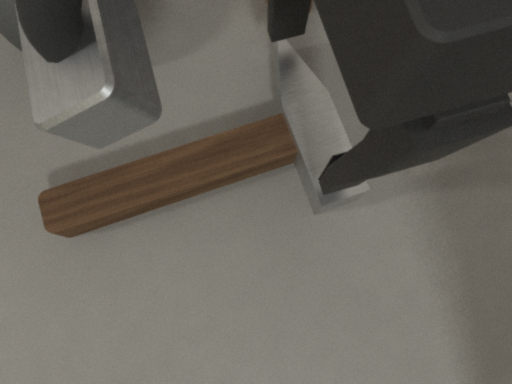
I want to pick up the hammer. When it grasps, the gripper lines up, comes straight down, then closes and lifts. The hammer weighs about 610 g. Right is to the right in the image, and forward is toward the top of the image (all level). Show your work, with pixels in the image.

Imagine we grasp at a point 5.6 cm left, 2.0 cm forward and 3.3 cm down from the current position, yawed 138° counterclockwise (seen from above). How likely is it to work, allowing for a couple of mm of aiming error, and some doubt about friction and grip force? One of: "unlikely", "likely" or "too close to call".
Open fingertips: [181, 152] and [241, 43]
Their height above the table: 1.2 cm
Way in: a finger hits the hammer at [176, 147].
Answer: unlikely
